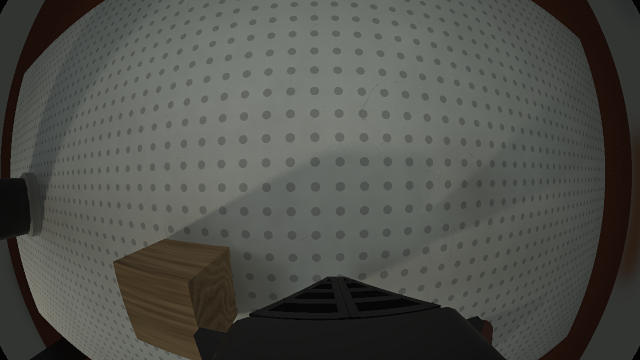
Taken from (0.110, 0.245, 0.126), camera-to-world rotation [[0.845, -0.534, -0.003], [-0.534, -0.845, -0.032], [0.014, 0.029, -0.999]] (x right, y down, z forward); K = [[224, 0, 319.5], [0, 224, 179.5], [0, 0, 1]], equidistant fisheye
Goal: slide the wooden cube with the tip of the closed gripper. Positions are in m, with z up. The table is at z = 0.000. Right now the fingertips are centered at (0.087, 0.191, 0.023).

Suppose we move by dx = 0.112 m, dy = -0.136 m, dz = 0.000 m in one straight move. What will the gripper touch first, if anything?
Nothing

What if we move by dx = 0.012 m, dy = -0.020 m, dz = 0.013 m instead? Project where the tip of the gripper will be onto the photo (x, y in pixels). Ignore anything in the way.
(378, 317)

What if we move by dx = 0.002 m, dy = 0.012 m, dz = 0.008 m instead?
(327, 277)
